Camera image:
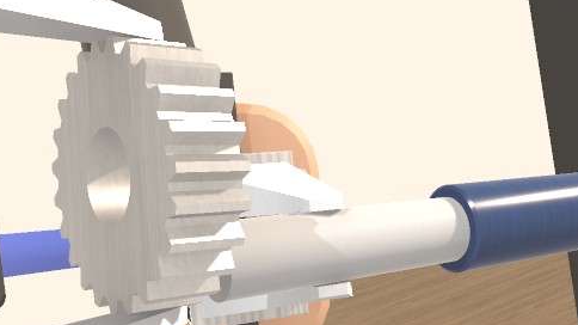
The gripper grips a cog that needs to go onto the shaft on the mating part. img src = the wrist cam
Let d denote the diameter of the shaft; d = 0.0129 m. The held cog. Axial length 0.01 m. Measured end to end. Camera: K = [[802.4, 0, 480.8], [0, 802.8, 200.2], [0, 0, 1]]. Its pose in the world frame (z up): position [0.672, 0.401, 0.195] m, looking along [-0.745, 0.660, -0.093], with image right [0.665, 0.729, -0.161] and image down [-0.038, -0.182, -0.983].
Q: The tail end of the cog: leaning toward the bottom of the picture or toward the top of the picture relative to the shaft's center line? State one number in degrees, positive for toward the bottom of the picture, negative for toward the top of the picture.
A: -2
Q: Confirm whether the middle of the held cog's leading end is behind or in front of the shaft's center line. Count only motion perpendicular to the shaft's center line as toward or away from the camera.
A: In front
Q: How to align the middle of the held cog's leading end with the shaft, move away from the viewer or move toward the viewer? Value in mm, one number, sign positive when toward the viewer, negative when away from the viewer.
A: -8.7
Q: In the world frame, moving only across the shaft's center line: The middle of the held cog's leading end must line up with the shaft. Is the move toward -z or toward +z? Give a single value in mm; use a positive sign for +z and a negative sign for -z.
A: -13.9
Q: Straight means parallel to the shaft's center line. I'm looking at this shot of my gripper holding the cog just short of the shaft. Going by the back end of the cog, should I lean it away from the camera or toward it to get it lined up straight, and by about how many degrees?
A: Away from the camera, 7°
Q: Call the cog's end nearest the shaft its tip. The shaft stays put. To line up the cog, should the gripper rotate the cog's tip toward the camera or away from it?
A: Rotate the tip 7° toward the camera.
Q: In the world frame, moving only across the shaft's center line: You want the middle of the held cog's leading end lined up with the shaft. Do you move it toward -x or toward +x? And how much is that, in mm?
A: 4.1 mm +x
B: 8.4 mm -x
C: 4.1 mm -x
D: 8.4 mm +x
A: B
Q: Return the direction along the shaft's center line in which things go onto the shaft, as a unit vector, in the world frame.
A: [0.00, 1.00, -0.10]
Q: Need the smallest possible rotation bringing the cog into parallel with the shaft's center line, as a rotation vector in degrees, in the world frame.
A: [2, -1, -7]
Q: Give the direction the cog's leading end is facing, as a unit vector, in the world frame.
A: [-0.11, 0.99, -0.13]
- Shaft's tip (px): (213, 262)
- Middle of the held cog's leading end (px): (178, 174)
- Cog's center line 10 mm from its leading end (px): (108, 176)
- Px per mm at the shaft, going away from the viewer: 2.6
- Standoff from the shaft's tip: 7.5 mm
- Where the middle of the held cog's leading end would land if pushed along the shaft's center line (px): (228, 171)
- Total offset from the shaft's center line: 16.3 mm
